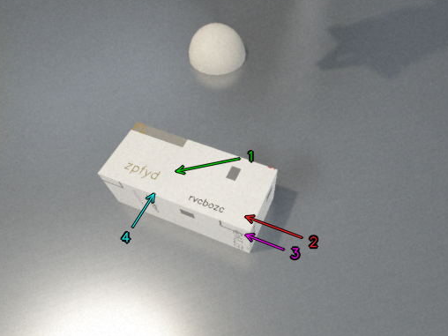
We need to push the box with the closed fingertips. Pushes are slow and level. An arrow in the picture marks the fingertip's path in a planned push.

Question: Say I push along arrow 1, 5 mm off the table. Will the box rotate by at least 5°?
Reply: Yes

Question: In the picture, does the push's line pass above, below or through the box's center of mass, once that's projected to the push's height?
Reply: Above it

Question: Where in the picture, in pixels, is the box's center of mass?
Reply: [192, 186]

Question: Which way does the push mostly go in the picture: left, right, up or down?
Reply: left

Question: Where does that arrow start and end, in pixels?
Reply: From [239, 158] to [176, 171]
